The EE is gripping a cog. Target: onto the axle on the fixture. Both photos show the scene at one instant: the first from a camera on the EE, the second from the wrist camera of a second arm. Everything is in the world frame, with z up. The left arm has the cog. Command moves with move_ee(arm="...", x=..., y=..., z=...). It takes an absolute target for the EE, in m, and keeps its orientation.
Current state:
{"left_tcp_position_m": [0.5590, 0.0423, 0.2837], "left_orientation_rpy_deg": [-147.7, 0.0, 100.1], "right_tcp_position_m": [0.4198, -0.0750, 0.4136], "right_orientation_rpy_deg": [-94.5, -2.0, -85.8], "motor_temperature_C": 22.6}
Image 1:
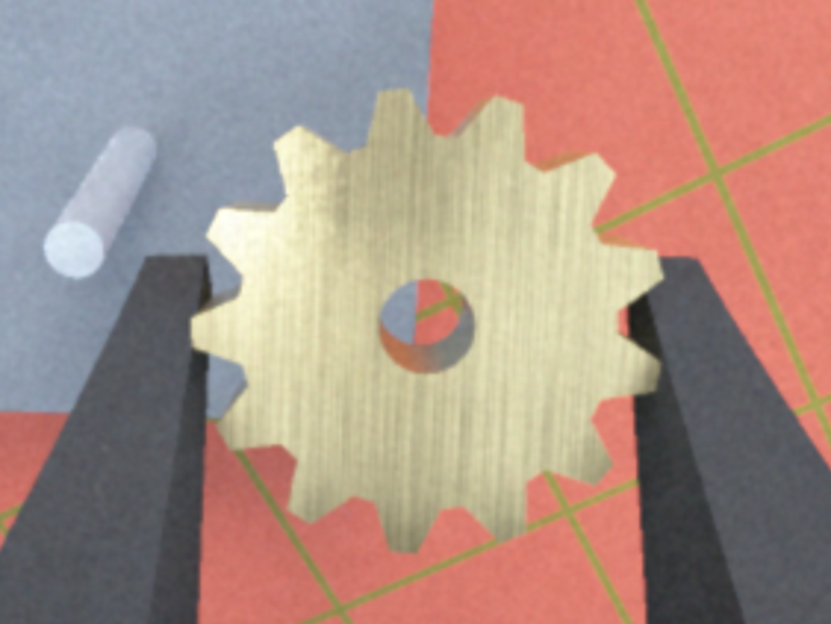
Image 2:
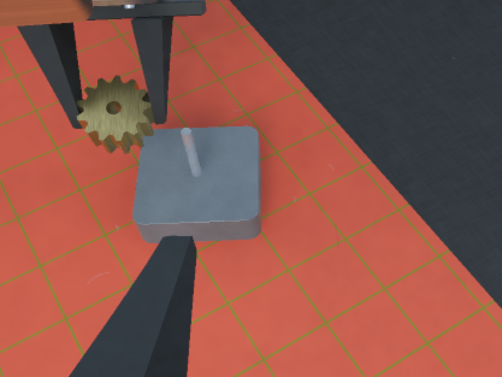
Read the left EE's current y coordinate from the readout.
0.0423
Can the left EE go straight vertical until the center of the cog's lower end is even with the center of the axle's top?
move_ee(arm="left", x=0.5590, y=0.0423, z=0.2770)
